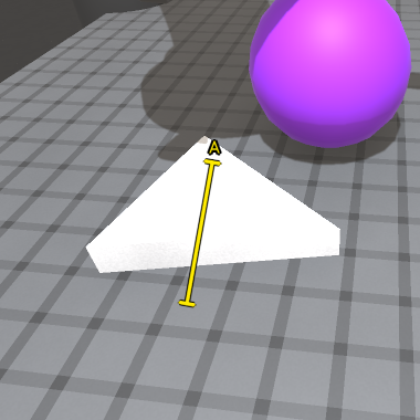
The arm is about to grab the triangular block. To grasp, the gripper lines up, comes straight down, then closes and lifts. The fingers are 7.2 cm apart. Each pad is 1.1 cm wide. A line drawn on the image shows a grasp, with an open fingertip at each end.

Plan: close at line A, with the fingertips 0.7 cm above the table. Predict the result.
A finger hits the triangular block on the way in.
